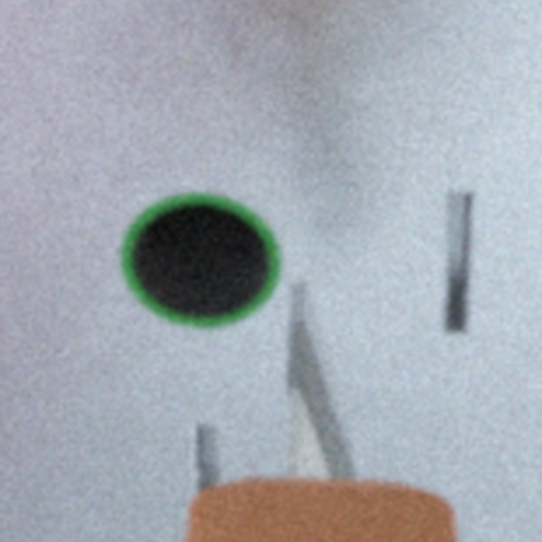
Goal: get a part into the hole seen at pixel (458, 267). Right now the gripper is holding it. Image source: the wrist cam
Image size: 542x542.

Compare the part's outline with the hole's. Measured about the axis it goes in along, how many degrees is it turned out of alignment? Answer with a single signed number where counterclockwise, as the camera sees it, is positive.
+16 degrees

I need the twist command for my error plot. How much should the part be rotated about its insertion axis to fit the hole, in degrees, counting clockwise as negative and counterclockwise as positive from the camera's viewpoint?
-16°

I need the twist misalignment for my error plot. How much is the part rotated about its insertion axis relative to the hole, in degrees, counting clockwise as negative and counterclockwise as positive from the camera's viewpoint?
16°

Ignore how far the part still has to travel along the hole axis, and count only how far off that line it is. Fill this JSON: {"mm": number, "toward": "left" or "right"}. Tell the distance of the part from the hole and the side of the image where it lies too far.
{"mm": 10, "toward": "left"}

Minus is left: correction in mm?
10 mm

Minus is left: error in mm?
-10 mm

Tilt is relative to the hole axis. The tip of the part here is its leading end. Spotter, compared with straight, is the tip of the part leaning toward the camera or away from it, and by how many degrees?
Away from the camera, 3°

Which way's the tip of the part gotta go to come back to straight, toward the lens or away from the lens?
Toward

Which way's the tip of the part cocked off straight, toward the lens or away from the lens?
Away
